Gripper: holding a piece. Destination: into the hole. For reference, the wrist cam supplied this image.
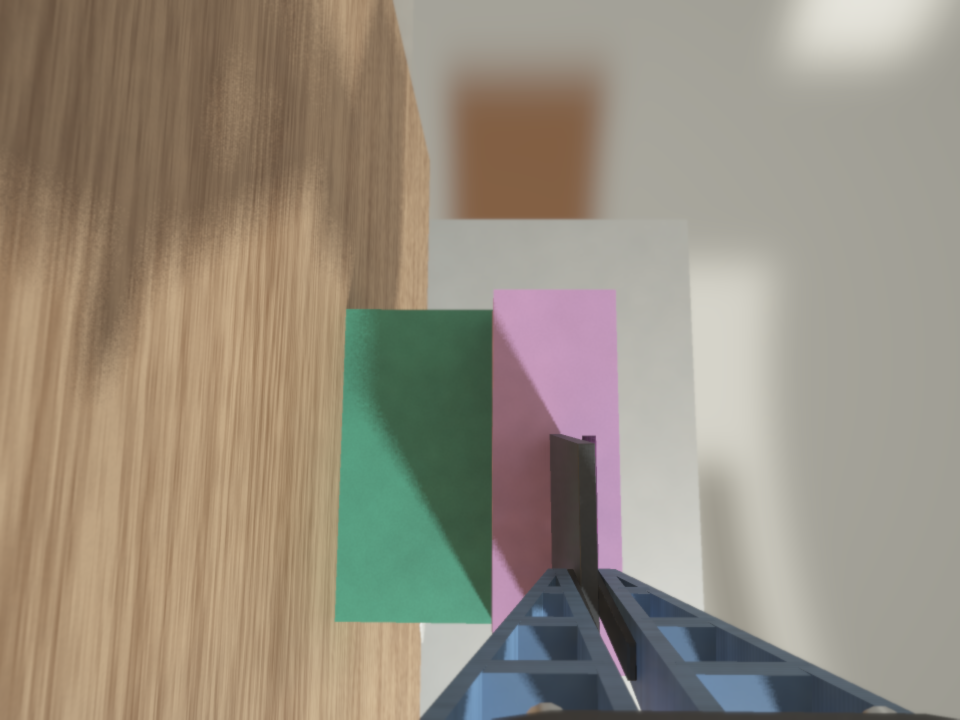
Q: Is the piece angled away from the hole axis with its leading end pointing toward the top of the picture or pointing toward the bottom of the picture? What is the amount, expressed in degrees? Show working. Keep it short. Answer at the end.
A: Leading end at (557, 539)
50 mm back along its center line: (587, 593)
If it were straight, that would be at (587, 593)
The difference has a component of 0.0 px toward the top of the picture
At about 4.49 px/mm, that's 0.0 / 4.49 = 0.0 mm
Its tail end leans asin(0.0 / 50) = 0° that way
Final answer: 0°
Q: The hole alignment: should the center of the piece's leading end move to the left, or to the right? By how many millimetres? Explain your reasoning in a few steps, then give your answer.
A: Leading end at (557, 539), hole at (590, 541)
Gap along the axis ≈ 0.1 mm
Pushed straight in, it lands at (557, 539)
Its miss has a component of 33.6 px to the left
Scale that way ≈ 3.0 px/mm
Offset = 33.6 / 3.0 = 11.2 mm
Final answer: 11.2 mm right
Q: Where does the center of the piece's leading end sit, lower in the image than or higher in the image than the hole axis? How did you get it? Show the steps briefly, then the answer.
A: Leading end at (557, 539), hole at (590, 541)
Gap along the axis ≈ 0.1 mm
Pushed straight in, it lands at (557, 539)
Its miss has a component of 2.6 px toward the top of the picture
Scale that way ≈ 3.09 px/mm
Offset = 2.6 / 3.09 = 0.8 mm
Final answer: Higher
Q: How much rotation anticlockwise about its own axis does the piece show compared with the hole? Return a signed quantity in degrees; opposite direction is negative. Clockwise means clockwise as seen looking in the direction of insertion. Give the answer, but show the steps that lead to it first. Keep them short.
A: Across its leading end, its midline runs from (551, 539) to (563, 539)
Matched to the hole, that would run from (551, 539) to (563, 539)
So it's rolled about 0°
Final answer: 0
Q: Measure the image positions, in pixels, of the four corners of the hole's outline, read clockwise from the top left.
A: (581, 435), (596, 435), (600, 653), (585, 653)
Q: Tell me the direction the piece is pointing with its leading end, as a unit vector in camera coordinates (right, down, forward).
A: [0.02, 0.11, 0.99]
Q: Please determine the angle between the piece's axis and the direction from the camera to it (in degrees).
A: 16
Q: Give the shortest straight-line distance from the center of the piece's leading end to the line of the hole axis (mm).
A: 11.2
